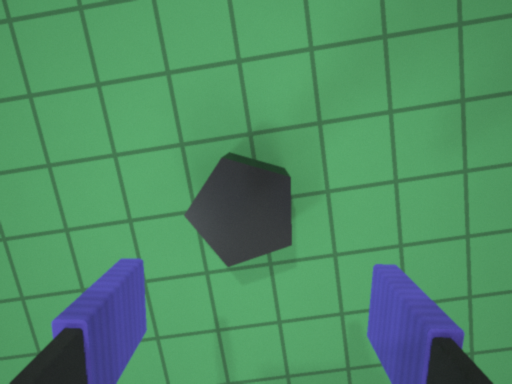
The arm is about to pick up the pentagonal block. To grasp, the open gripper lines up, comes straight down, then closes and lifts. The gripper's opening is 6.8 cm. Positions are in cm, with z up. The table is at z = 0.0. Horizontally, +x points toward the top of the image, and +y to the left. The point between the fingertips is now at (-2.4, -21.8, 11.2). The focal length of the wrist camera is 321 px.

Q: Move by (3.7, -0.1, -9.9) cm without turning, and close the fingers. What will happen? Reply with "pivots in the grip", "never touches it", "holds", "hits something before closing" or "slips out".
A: slips out
